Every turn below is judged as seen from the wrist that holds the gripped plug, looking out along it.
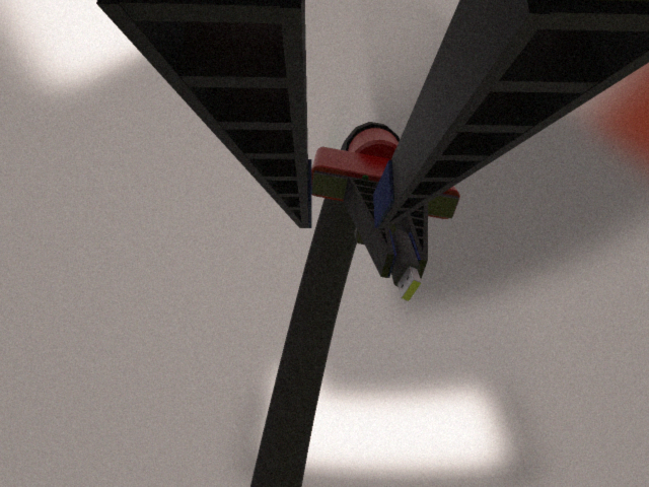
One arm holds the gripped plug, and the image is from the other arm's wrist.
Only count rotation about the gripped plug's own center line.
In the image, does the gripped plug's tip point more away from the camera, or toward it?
Toward

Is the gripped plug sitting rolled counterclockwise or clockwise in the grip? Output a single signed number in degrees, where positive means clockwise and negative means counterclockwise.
-14
